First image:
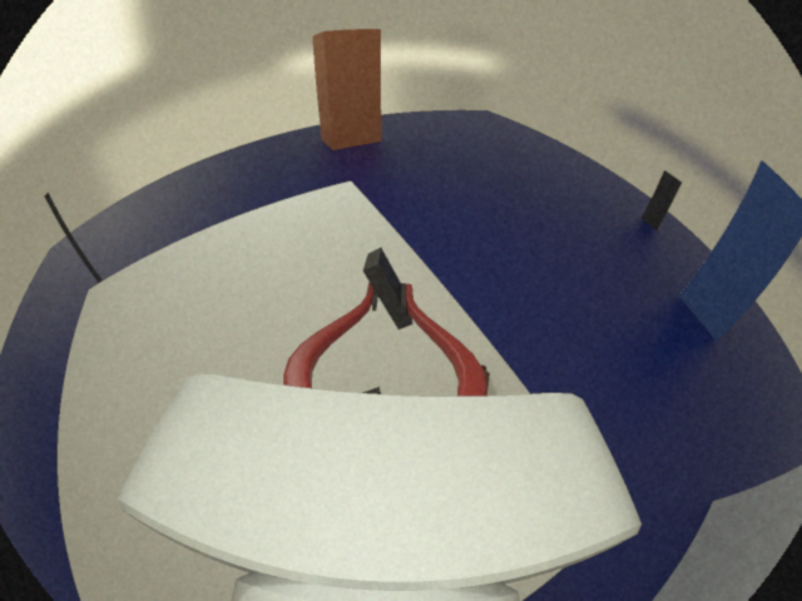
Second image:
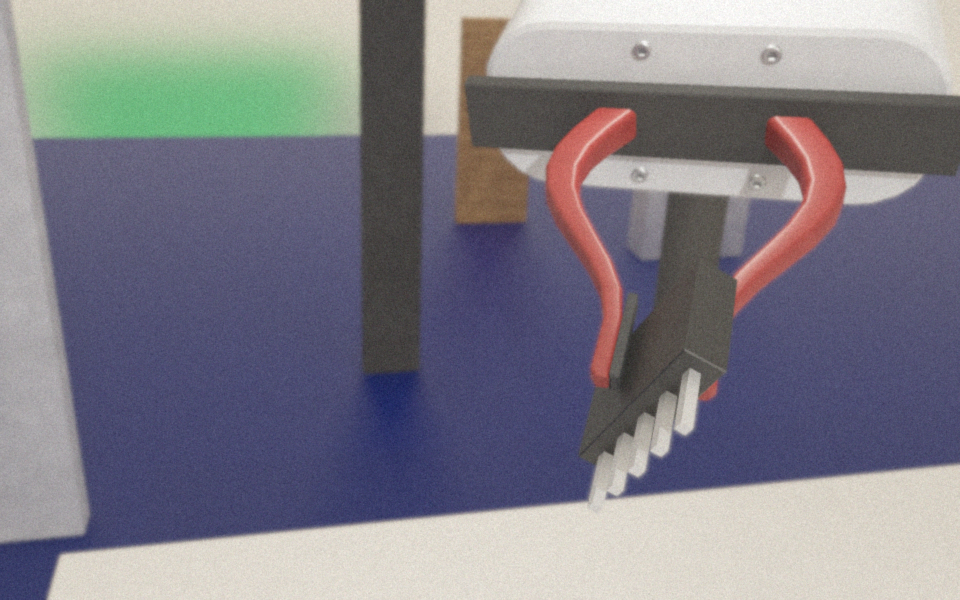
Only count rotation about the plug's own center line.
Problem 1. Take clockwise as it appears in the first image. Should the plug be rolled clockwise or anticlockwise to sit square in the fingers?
Clockwise

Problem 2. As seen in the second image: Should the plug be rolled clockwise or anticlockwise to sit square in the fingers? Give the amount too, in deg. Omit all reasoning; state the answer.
Anticlockwise, 30 deg

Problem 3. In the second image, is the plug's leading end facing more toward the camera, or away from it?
Toward

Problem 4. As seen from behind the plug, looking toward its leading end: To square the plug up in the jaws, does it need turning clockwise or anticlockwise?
Clockwise
